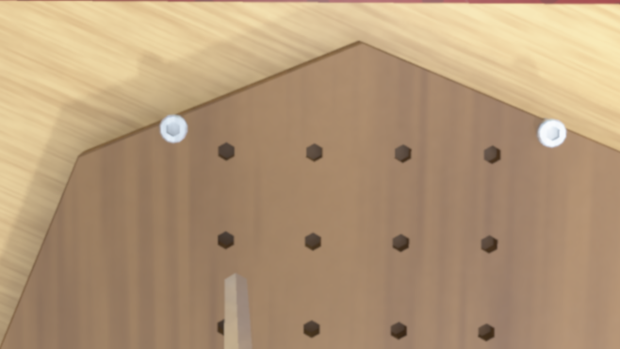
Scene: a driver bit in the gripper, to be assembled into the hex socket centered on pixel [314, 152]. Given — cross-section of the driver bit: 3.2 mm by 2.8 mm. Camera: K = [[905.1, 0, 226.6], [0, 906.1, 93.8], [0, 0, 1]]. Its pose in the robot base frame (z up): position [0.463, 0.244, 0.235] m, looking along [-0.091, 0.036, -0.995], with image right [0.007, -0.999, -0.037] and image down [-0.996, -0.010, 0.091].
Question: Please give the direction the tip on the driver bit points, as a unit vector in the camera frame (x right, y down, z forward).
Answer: [0.00, -0.08, 1.00]

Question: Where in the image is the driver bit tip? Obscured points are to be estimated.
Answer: [235, 284]

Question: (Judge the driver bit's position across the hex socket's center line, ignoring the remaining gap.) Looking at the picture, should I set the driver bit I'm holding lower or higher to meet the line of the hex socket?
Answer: higher

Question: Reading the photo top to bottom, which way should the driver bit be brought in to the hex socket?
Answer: Toward the top

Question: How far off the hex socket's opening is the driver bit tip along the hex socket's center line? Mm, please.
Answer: Can't tell exactly from nearly end-on: about 56 to 76 mm. A side view would settle it.

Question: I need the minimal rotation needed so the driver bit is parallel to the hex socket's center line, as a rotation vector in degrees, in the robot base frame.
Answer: [-2, -1, 0]

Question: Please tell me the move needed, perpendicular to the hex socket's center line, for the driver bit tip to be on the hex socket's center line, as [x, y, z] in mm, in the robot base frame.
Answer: [5.9, -14.1, 0.0]

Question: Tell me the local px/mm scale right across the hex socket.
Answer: 4.9

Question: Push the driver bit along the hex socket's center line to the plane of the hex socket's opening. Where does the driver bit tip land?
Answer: [245, 180]

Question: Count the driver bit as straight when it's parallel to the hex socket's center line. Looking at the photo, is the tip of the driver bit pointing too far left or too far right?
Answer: It's pointing too far left.

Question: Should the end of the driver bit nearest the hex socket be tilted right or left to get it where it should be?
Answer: right

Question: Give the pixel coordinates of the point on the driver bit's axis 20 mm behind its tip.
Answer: [237, 339]

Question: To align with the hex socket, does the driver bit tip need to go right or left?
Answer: right

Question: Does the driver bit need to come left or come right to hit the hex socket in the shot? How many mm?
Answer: Right, 14.1 mm

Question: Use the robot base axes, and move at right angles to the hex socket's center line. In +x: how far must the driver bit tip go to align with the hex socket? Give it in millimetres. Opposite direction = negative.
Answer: 5.9

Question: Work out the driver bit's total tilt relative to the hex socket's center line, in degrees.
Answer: 2°
